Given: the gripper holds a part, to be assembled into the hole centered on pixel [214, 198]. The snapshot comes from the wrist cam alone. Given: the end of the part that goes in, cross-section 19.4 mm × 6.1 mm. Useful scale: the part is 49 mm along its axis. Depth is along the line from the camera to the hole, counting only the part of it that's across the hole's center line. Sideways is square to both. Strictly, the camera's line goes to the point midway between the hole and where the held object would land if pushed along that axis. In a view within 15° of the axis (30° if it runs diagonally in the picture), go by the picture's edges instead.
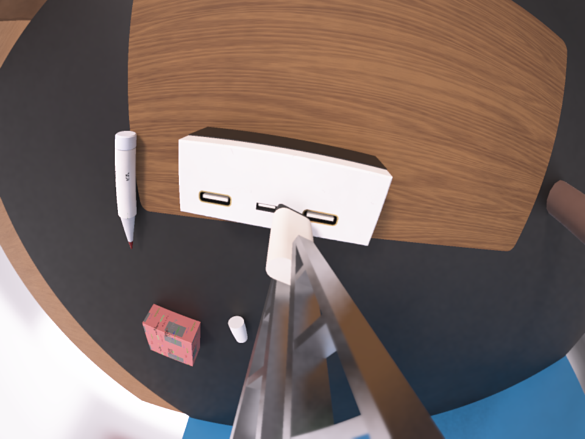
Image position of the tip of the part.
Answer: (292, 214)

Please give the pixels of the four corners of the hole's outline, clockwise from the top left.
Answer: (199, 191), (230, 196), (230, 206), (199, 200)

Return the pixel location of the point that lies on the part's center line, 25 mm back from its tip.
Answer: (292, 239)

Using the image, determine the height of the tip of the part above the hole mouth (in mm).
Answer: 2.6 mm

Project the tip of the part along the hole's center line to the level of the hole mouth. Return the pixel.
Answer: (292, 211)

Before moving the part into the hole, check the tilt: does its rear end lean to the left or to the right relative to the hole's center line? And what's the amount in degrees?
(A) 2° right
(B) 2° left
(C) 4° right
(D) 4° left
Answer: C

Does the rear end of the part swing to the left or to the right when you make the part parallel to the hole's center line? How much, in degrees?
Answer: left, 4°

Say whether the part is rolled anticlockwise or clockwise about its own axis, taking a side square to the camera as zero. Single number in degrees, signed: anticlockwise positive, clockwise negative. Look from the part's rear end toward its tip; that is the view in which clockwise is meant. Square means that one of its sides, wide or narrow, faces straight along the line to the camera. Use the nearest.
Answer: -30

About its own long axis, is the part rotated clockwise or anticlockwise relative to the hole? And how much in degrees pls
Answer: clockwise, 20°

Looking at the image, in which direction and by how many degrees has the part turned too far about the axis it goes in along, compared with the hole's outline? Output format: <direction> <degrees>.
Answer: clockwise 20

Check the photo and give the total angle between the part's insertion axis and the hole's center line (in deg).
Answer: 5°
